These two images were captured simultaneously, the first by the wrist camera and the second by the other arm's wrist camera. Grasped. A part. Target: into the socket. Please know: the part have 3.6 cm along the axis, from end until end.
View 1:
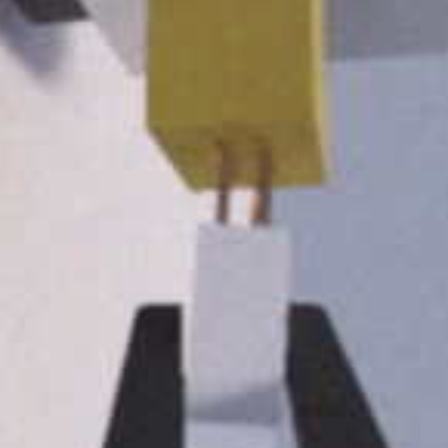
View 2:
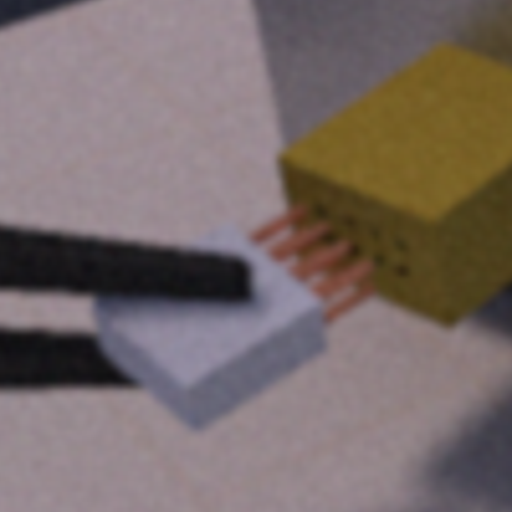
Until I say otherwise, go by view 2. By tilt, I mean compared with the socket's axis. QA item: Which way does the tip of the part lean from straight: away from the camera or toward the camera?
The tip leans 9° toward the camera.
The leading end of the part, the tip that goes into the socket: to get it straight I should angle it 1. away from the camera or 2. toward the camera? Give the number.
1
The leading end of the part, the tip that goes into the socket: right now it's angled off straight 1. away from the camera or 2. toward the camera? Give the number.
2
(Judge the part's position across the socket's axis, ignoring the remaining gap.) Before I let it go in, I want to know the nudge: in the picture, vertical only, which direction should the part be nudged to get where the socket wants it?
Down
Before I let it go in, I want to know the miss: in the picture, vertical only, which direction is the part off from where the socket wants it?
Up
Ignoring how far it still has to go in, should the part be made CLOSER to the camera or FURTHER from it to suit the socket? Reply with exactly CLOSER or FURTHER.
CLOSER
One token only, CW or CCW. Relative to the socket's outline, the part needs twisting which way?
CCW
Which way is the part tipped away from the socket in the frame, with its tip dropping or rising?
dropping
